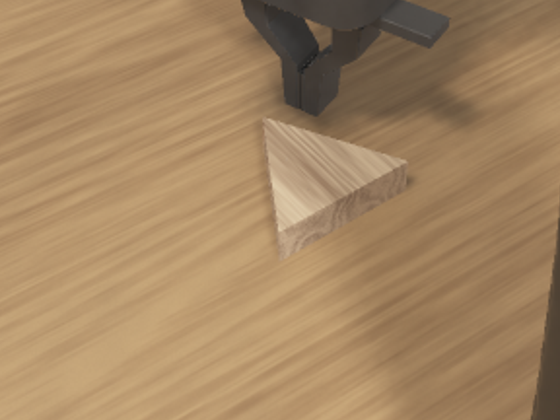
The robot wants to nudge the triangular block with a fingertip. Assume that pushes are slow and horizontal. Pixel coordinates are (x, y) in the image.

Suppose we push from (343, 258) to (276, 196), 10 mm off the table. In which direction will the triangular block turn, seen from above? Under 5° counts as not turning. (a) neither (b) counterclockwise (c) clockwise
c
